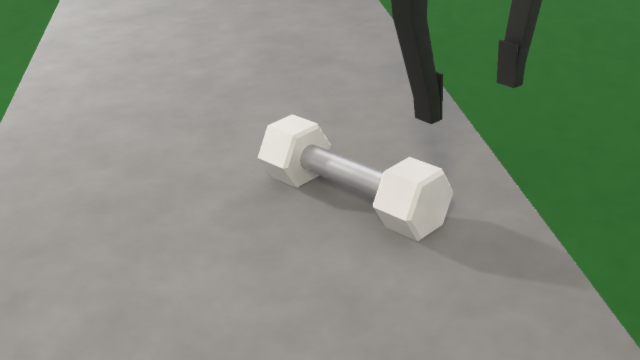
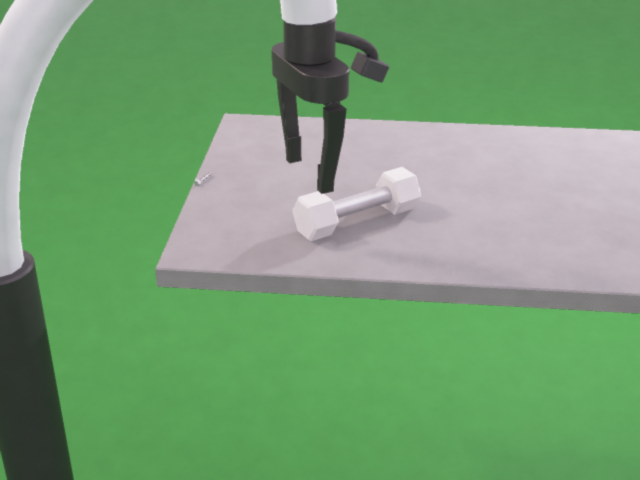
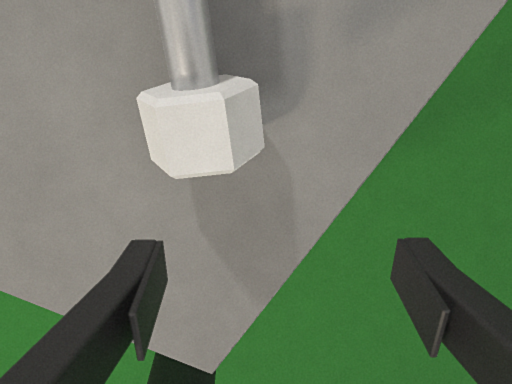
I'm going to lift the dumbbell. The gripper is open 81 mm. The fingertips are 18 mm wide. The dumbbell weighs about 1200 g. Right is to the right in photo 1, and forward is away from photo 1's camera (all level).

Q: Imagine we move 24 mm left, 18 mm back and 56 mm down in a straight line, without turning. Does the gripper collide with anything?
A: No
